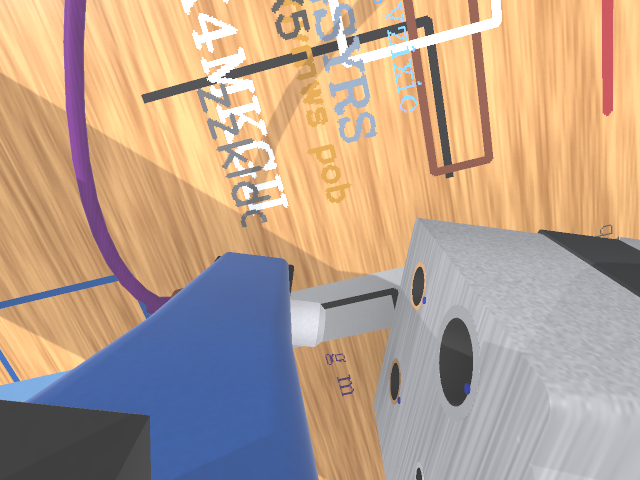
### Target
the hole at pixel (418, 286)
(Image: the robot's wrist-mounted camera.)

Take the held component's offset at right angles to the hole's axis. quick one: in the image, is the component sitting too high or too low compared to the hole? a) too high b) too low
b

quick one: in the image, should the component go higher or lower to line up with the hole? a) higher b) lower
a

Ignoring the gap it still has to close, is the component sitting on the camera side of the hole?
Yes

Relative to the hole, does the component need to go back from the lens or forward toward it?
Back from the lens, 11.1 mm.
